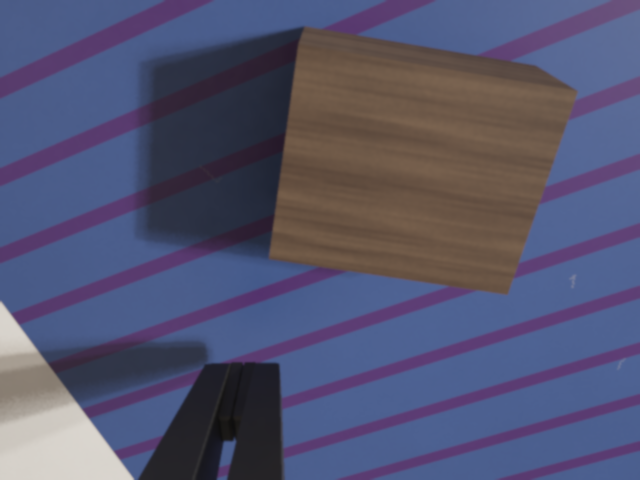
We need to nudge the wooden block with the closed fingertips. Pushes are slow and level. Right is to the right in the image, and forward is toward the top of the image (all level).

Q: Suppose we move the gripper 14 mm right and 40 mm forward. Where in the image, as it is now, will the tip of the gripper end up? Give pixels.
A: [315, 180]

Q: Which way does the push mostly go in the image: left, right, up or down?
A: up

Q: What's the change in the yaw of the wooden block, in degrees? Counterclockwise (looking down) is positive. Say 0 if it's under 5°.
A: -19
